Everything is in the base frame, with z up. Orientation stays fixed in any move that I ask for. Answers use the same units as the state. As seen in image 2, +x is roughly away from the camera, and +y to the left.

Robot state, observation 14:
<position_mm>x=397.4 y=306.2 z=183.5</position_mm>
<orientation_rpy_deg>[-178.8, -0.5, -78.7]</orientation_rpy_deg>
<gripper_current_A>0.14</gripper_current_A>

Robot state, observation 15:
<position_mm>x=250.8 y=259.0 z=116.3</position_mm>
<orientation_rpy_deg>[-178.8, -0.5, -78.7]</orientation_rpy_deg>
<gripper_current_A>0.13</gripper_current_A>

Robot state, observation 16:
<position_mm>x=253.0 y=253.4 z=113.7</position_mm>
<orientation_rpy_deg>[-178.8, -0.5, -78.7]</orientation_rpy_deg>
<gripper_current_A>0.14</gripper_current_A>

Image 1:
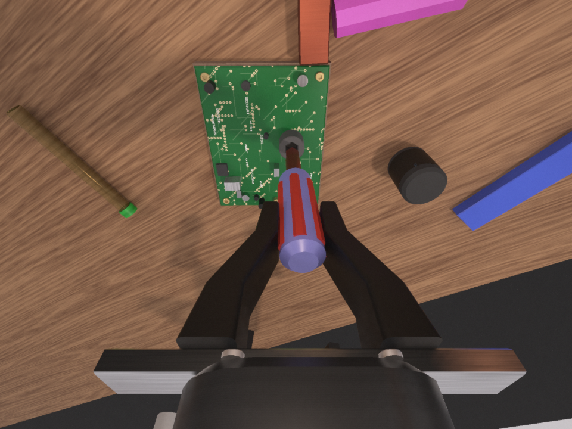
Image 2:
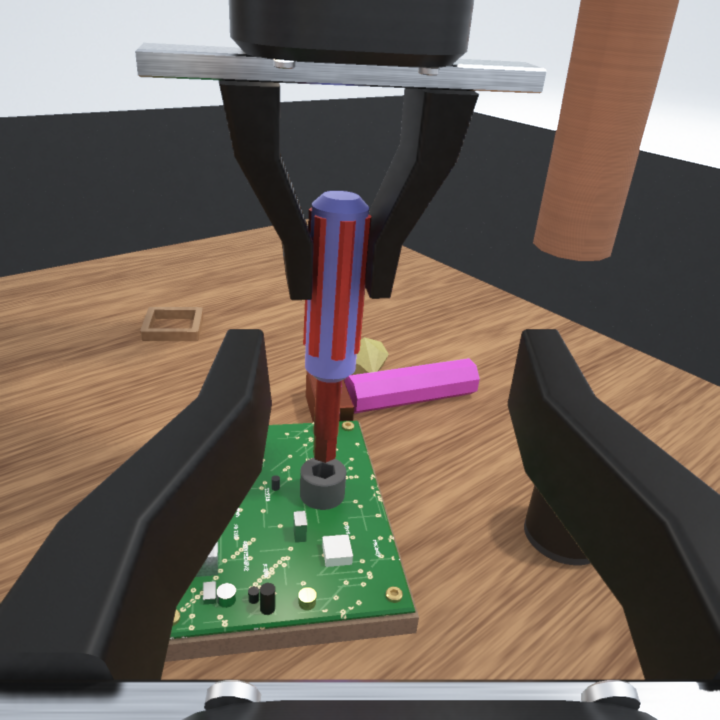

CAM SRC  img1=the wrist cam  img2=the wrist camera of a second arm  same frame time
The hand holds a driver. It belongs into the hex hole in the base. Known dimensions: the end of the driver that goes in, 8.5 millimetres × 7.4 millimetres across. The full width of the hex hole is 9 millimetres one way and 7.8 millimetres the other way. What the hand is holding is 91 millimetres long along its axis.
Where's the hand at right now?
x=253.0 y=253.4 z=113.7
